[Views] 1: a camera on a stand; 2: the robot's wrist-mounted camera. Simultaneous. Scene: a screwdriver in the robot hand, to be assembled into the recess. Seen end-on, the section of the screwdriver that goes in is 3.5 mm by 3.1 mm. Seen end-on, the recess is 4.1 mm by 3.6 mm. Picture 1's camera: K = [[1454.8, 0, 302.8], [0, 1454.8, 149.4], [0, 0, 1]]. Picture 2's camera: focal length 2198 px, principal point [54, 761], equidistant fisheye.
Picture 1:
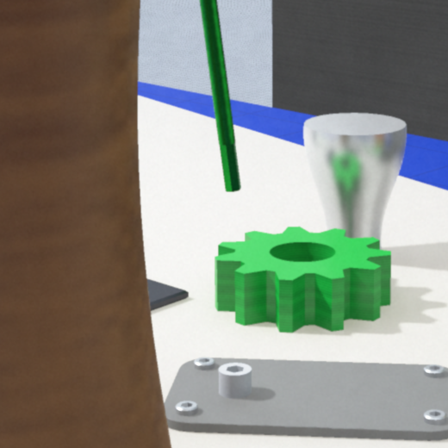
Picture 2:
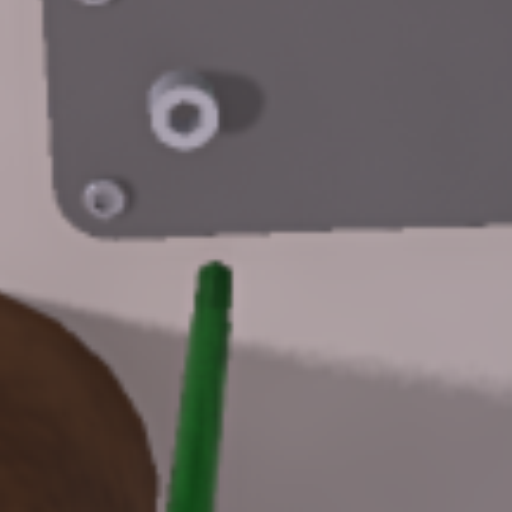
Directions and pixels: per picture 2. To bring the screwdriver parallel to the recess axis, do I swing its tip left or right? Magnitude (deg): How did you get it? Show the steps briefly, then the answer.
Tip at [215, 277]
30 mm back along its center line: [198, 439]
If it were straight, that would be at [247, 448]
The difference has a component of 46.3 px left
At about 13.06 px/mm, that's 46.3 / 13.06 = 3.5 mm
Its back end leans asin(3.5 / 30) = 7° that way, so its tip points right
=> 7° left
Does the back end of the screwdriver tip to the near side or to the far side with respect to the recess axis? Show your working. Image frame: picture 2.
Tip at [215, 277]
30 mm back along its center line: [198, 439]
If it were straight, that would be at [247, 448]
The difference has a component of 15.8 px to the near side
At about 11.22 px/mm, that's 15.8 / 11.22 = 1.4 mm
Its back end leans asin(1.4 / 30) = 3° that way, so its tip points to the far side
=> near side
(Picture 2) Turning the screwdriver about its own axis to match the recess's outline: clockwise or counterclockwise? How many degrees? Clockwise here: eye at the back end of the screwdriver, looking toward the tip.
Hard to tell from this view: somewhere between 25° clockwise and 11° counterclockwise. A closer look or another angle would help.
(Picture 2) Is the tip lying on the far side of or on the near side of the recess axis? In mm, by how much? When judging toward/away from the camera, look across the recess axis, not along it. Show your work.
Picture 2: tip at [215, 277], recess at [185, 118]
Picture 1: tip at [233, 190], recess at [235, 369]
Let g be the gap along the axis, d the offset away from picture 2's camera, and s the offset to the right in picture 2
s ≈ 0.1 mm
In picture 2 it looks 14.3 mm out along the axis: 0.38 g + 0.93 d = 14.3
In picture 1 it looks 36.4 mm out along the axis: 0.93 g - 0.38 d + 0.01 s = 36.4
Solving: g = 38.9 mm, d = -0.5 mm
=> 0.5 mm to the near side
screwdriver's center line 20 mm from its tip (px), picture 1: [220, 95]
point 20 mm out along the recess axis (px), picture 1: [234, 279]
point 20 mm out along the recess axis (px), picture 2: [199, 194]
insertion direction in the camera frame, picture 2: [-0.02, -0.62, 0.78]
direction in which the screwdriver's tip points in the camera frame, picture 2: [0.11, -0.60, 0.79]
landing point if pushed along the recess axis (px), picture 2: [184, 113]
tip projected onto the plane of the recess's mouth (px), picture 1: [235, 368]
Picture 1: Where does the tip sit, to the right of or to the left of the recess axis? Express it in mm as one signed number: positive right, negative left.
+0.1
